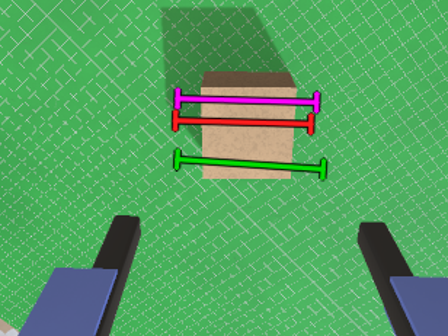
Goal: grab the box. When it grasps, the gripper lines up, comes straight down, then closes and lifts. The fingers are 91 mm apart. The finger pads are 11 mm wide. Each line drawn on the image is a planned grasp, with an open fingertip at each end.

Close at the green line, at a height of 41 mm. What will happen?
The fingers miss it, and close on air.
